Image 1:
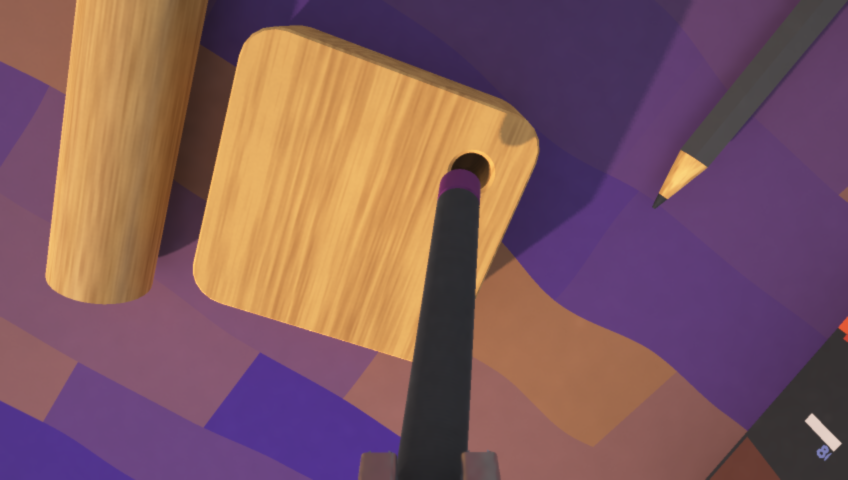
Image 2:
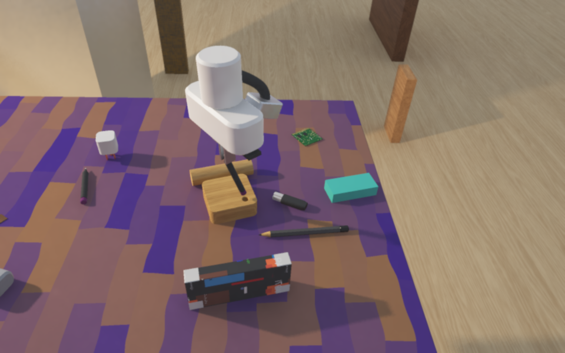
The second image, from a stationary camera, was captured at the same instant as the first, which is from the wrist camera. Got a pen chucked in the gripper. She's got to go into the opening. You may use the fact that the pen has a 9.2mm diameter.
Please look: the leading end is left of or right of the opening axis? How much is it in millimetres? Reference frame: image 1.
Left, 3.1 mm
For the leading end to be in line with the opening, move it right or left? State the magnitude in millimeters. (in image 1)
Right, 3.1 mm
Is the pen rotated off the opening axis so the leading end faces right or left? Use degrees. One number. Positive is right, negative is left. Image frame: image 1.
10
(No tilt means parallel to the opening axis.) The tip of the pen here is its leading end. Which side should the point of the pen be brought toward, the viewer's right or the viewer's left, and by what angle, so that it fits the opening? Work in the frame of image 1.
The viewer's left, 10°
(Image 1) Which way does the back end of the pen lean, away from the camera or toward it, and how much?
Away from the camera, 15 degrees.
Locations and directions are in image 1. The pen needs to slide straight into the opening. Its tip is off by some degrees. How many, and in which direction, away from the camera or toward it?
15 degrees, toward the camera.
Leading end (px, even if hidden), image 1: (460, 184)
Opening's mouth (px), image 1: (471, 173)
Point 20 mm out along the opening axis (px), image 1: (478, 198)
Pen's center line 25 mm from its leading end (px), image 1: (453, 256)
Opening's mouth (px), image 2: (245, 198)
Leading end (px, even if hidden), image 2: (243, 193)
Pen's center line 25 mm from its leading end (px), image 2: (238, 182)
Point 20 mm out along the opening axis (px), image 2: (245, 189)
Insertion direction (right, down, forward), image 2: [-0.04, 0.76, 0.65]
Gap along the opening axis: 8.5 mm
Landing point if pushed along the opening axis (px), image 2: (244, 197)
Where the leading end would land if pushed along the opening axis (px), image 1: (458, 174)
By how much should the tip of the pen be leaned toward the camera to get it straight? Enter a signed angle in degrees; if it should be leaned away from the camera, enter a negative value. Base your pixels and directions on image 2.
5°
